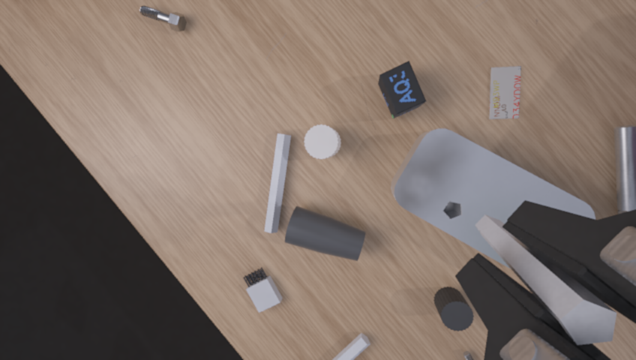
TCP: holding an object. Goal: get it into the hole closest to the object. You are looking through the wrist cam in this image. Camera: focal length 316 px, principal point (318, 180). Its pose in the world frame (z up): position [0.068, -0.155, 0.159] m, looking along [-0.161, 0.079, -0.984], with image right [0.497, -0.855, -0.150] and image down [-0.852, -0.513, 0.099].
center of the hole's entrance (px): (453, 210)
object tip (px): (488, 226)
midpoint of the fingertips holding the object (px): (521, 264)
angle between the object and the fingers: 15°
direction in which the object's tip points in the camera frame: [0.24, -0.13, 0.96]
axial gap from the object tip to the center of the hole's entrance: 52.6 mm
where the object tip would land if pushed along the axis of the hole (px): (449, 201)
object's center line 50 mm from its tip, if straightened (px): (583, 287)
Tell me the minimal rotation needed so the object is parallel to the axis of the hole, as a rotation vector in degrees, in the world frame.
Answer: [4, 4, 0]
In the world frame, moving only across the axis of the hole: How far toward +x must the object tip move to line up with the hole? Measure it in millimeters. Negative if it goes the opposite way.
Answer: -2.9
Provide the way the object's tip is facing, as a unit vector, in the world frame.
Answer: [0.07, -0.06, -1.00]
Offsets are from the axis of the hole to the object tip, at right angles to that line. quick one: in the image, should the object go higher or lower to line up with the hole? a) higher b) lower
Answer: b
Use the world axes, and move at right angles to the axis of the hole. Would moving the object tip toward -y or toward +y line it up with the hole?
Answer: -y
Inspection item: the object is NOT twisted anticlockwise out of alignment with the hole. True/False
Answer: True
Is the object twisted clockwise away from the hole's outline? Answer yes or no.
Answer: Yes
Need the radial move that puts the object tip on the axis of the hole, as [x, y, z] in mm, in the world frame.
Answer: [-2.9, -3.9, 0.0]
